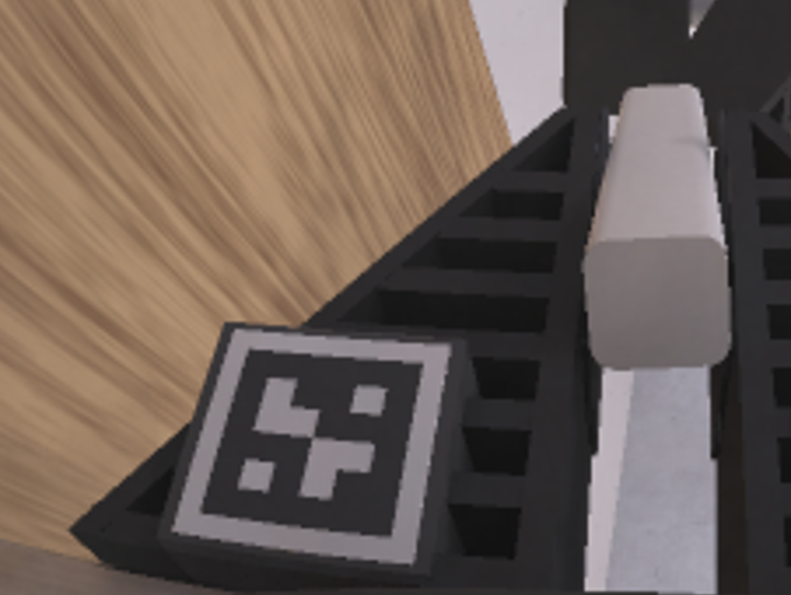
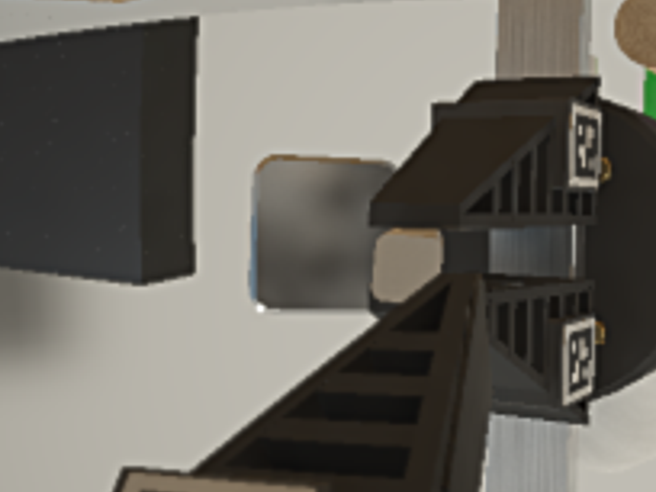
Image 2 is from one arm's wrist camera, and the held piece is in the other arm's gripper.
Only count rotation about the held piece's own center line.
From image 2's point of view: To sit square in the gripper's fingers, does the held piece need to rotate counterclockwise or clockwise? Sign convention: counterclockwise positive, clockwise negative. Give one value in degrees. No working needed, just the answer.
4.9

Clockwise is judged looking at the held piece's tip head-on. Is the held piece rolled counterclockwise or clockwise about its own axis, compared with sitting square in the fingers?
Clockwise

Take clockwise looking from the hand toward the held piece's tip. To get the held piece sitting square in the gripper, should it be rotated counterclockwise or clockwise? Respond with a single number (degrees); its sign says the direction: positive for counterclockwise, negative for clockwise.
-4.9
